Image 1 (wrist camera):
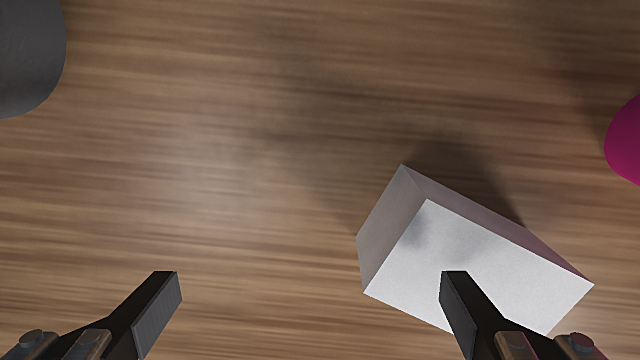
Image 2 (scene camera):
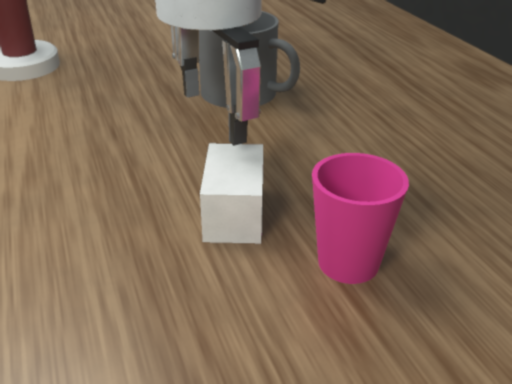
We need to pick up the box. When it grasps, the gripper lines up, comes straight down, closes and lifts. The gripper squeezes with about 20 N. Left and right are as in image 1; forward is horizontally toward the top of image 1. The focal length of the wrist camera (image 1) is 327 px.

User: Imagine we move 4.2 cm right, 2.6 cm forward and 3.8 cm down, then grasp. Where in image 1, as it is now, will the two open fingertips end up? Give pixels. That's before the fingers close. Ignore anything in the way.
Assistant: (306, 180) and (520, 177)

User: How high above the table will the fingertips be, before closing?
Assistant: 2.0 cm

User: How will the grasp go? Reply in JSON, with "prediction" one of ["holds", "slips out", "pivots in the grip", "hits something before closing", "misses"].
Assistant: {"prediction": "slips out"}

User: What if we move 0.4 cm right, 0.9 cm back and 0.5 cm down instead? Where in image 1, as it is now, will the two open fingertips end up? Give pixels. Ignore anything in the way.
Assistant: (199, 298) and (442, 298)

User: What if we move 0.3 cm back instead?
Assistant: (181, 292) and (438, 292)

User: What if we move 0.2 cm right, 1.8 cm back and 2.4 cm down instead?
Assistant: (215, 286) and (422, 286)
